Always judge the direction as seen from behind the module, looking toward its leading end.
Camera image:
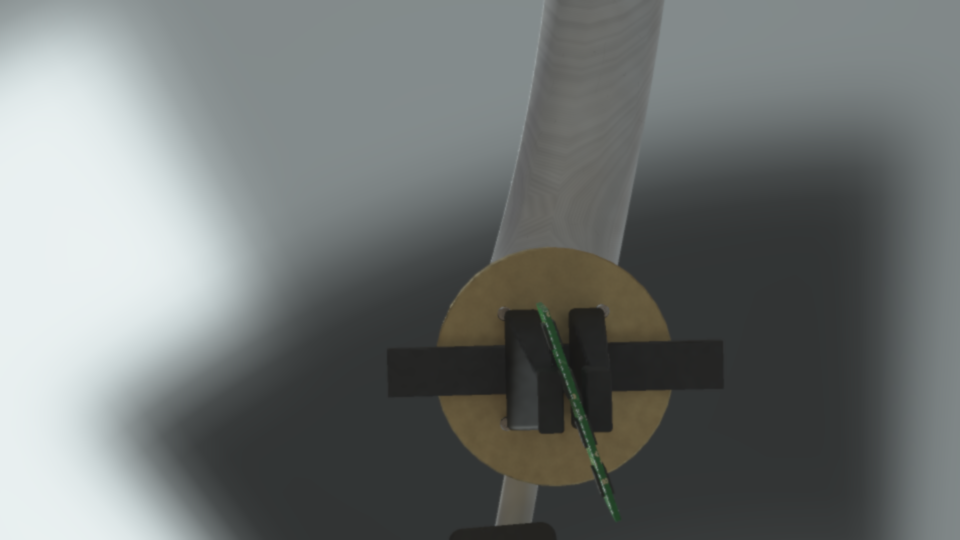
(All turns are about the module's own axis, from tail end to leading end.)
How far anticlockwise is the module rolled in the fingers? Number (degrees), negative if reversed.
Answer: -18
